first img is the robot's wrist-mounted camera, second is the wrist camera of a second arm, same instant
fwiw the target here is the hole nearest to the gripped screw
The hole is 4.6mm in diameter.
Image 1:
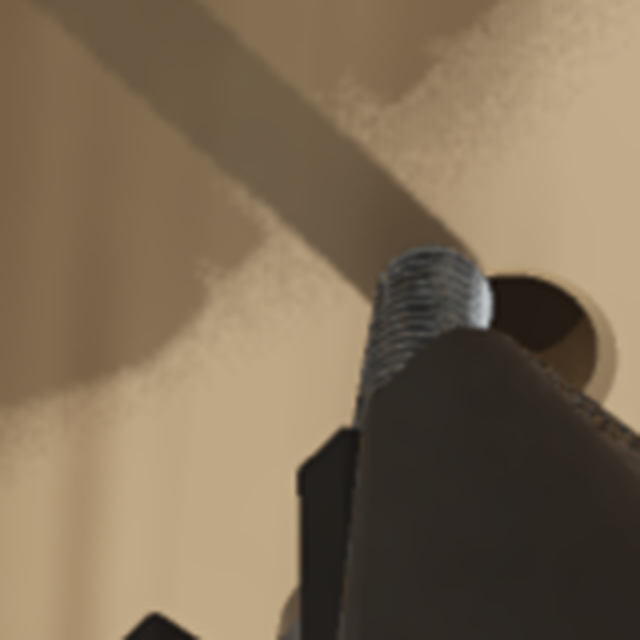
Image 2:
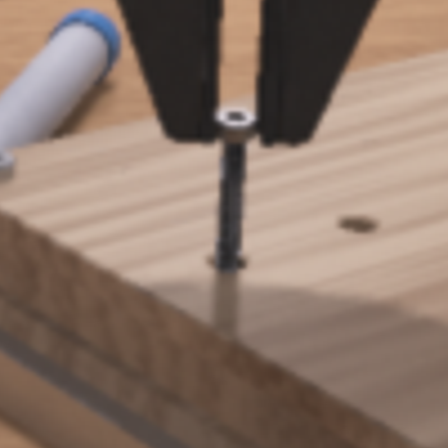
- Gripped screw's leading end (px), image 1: (433, 295)
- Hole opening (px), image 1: (509, 361)
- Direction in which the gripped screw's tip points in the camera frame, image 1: [0.07, -0.60, 0.80]
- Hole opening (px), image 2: (227, 260)
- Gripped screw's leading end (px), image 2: (227, 268)
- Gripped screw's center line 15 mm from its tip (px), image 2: (234, 148)
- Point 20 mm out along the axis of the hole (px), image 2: (237, 93)
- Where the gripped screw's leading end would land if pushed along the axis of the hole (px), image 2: (227, 270)
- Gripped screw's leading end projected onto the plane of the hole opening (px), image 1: (433, 289)

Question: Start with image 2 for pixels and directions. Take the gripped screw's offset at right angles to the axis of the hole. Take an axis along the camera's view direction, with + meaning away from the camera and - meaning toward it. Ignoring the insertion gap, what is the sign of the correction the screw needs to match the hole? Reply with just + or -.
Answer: +

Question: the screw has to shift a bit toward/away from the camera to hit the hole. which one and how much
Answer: away, 3 mm

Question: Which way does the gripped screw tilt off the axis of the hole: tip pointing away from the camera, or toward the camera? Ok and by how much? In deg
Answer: Away, 6°

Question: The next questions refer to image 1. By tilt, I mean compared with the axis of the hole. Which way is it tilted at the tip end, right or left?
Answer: right

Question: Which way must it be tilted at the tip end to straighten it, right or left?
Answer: left
